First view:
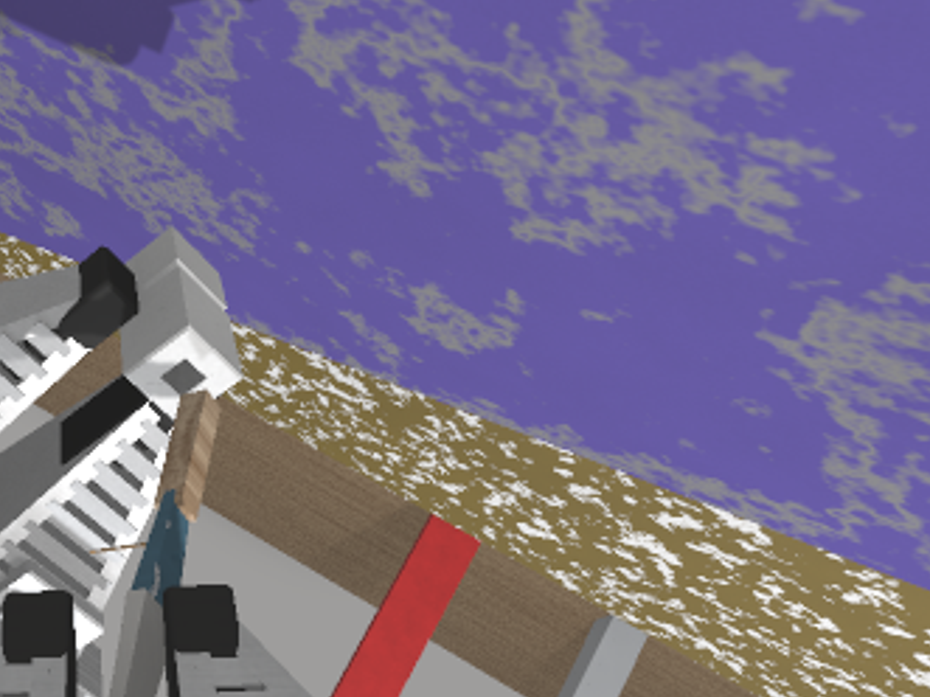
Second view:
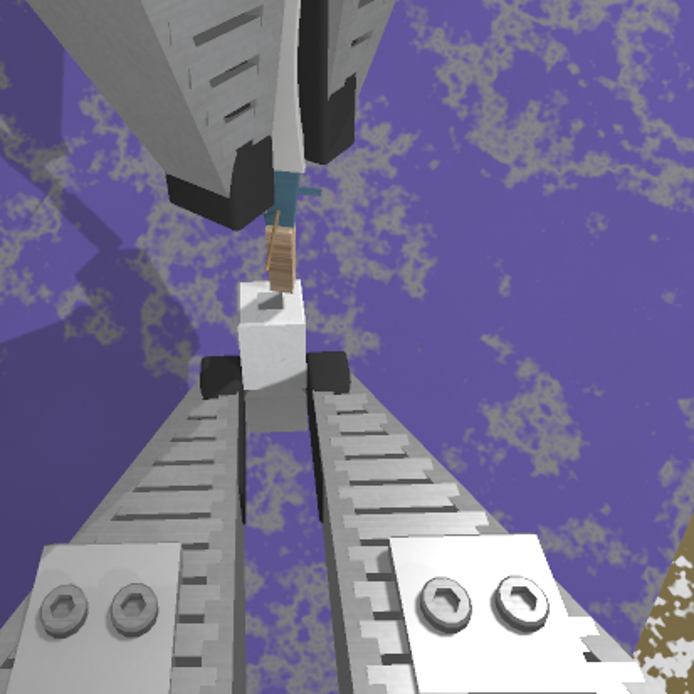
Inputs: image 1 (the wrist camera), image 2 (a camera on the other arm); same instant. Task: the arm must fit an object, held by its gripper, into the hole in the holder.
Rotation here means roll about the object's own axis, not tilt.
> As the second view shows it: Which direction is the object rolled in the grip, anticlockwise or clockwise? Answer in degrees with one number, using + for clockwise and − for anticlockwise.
-29
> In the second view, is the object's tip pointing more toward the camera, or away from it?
Away
